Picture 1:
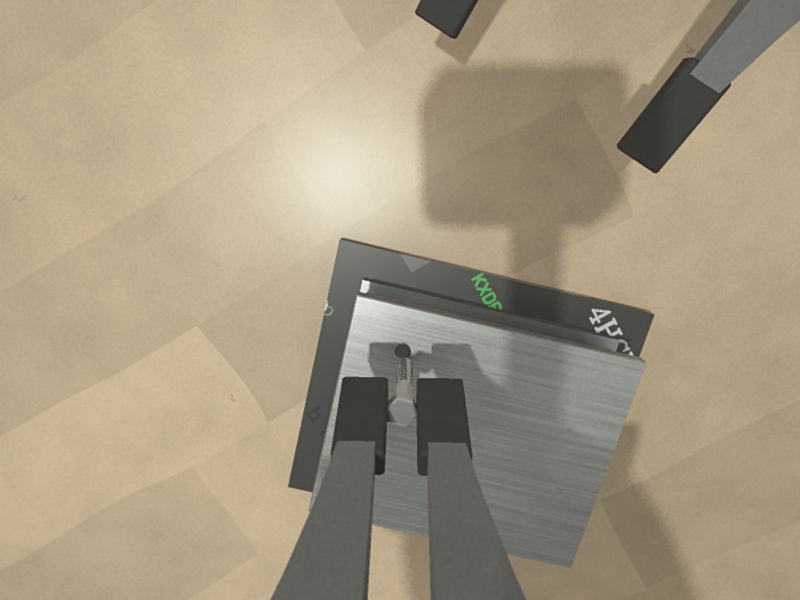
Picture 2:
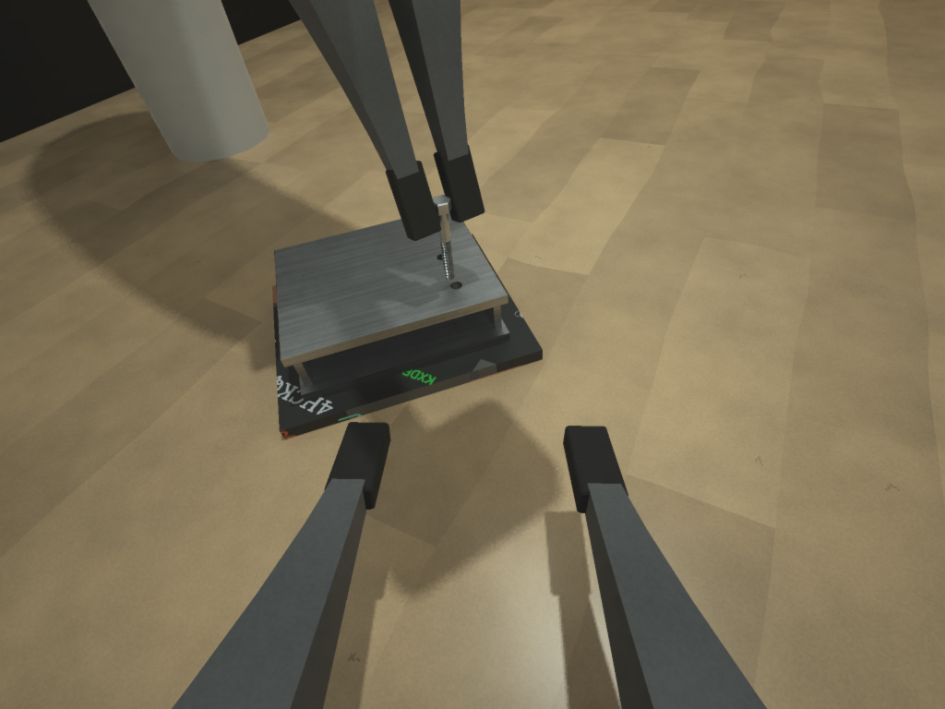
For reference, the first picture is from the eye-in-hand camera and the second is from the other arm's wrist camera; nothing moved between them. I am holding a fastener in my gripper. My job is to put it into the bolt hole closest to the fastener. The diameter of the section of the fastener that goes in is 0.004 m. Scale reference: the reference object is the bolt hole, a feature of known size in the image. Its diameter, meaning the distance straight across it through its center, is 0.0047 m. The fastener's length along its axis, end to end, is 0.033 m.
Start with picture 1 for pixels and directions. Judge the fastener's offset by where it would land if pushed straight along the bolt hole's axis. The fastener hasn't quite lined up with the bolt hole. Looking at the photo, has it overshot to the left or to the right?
It has overshot to the right.
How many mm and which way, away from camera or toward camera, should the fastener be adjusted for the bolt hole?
3 mm toward the camera.
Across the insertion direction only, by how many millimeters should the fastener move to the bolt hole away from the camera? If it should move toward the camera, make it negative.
-3 mm
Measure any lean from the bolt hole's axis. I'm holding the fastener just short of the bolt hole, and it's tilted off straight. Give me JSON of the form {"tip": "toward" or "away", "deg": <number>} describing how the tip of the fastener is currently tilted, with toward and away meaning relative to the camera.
{"tip": "away", "deg": 2}
